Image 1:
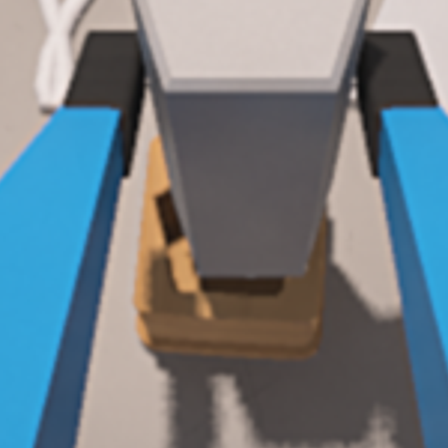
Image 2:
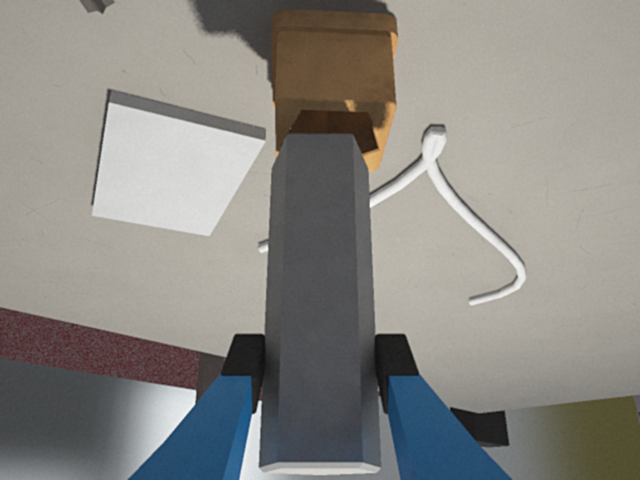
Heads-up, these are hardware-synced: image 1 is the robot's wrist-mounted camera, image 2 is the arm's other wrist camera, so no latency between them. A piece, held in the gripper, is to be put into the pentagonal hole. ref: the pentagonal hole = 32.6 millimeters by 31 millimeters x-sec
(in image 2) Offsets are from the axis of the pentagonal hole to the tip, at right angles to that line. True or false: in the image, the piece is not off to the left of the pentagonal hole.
False

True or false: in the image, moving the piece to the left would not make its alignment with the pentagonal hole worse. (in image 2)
False

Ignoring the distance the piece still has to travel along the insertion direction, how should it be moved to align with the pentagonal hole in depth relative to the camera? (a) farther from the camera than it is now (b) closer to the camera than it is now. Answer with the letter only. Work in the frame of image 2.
b

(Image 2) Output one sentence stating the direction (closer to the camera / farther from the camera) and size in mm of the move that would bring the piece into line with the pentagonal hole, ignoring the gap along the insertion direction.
Move it 1 mm closer to the camera.

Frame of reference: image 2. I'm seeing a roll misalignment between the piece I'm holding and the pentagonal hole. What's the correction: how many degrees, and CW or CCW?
4° CW
